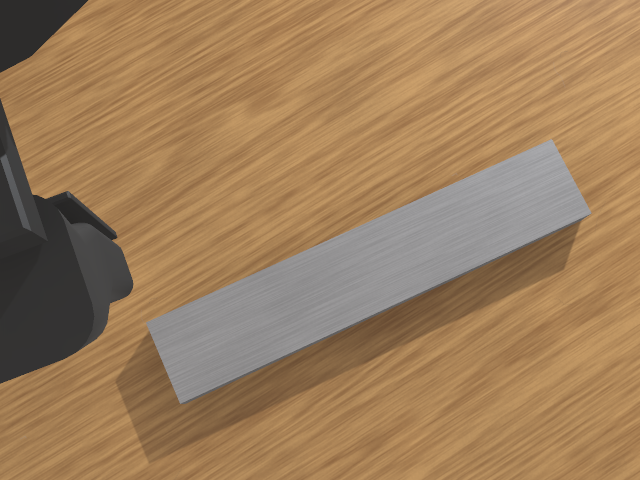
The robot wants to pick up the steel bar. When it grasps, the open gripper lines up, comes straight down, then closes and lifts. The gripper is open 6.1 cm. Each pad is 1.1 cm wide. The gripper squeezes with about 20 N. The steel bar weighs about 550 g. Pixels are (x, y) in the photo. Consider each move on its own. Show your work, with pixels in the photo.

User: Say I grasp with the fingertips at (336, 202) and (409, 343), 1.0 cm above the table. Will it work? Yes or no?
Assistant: Way in: clear.
The fingers overlap it by 0.3 cm from their tips.
Width at the pads: 3.2 cm
Once gripped, the pads press on it head-on.
Weight: about 550 g
Center of mass: (370, 269), 0.0 cm horizontally from the middle of where it's gripped
The pads can hold that.
Answer: Yes

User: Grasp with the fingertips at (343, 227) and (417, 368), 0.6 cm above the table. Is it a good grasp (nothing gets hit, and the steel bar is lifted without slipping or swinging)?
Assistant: Way in: clear.
The fingers overlap it by 0.7 cm from their tips.
Width at the pads: 3.2 cm
Once gripped, the pads press on it head-on.
Weight: about 550 g
Center of mass: (370, 269), 0.2 cm horizontally from the middle of where it's gripped
The pads can hold that.
Answer: Yes
